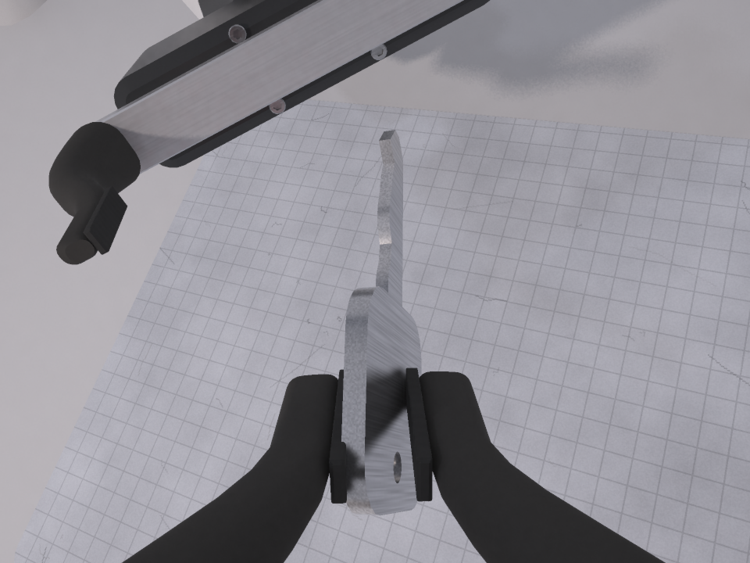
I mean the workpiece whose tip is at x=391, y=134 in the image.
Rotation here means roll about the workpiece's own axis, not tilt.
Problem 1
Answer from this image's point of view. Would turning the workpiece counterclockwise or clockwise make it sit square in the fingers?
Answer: clockwise
